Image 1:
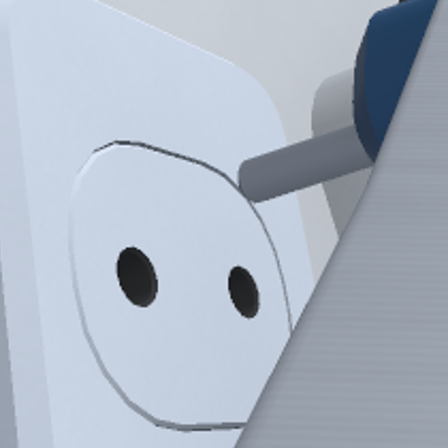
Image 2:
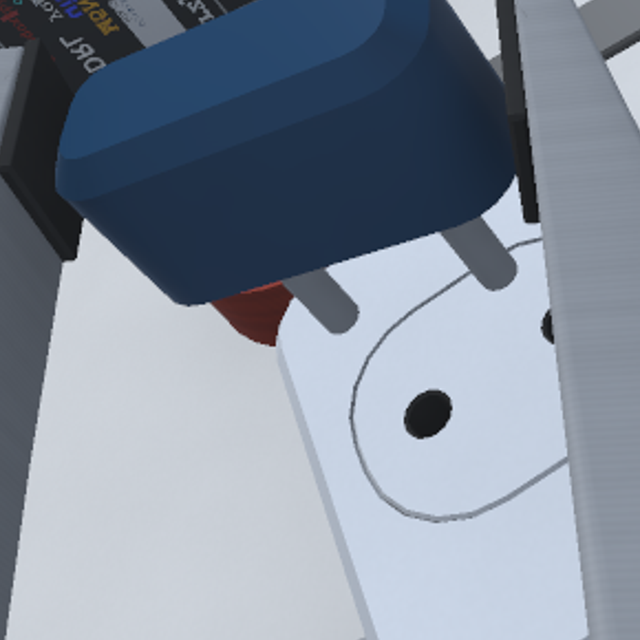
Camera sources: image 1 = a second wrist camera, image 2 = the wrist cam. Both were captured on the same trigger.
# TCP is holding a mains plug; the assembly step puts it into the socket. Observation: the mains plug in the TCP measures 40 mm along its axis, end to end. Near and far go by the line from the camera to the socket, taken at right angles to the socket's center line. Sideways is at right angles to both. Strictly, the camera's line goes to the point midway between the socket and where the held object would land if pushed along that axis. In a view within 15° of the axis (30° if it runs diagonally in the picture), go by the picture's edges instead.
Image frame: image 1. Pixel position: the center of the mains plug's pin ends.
(299, 231)
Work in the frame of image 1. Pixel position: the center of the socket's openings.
(194, 285)
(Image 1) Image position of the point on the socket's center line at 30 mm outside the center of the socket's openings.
(445, 192)
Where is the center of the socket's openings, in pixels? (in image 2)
(496, 368)
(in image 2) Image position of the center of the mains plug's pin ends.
(420, 298)
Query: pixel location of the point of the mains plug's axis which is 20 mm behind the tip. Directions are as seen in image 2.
(326, 189)
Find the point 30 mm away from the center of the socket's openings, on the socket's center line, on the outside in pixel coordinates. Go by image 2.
(365, 202)
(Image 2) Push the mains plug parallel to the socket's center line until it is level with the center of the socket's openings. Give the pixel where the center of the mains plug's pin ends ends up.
(479, 371)
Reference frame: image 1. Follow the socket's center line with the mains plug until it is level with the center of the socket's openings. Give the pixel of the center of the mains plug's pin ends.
(182, 275)
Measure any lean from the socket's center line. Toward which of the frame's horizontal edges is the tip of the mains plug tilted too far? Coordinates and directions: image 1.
Toward the top edge
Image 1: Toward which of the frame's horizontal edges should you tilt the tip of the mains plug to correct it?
Toward the bottom edge
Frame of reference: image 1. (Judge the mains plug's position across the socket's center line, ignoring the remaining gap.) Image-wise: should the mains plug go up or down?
Down
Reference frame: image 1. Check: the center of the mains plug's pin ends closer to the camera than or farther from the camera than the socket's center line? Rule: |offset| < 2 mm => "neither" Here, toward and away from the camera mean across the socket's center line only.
neither
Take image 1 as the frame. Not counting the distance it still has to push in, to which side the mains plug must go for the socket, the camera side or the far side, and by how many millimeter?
To the far side, 2 mm.
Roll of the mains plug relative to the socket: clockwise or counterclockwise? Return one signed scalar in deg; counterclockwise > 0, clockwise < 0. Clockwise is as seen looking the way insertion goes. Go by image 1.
-23.3
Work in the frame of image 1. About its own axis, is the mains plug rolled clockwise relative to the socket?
Yes
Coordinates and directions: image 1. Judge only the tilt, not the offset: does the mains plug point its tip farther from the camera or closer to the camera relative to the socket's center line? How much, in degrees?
1.7° farther
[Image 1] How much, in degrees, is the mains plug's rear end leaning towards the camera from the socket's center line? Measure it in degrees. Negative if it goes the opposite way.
1.7
